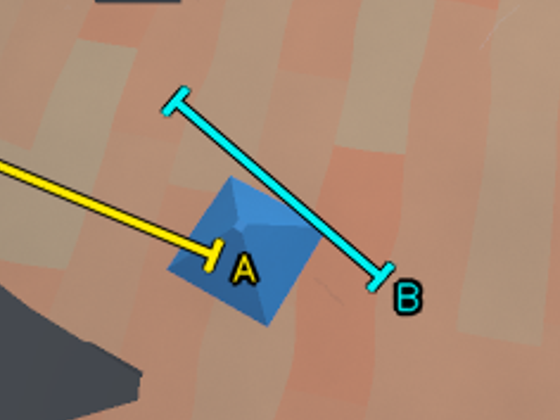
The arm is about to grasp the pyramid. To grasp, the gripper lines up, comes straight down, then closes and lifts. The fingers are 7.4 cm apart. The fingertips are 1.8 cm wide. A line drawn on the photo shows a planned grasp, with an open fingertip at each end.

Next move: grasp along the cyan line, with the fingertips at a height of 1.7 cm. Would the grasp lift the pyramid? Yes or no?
No
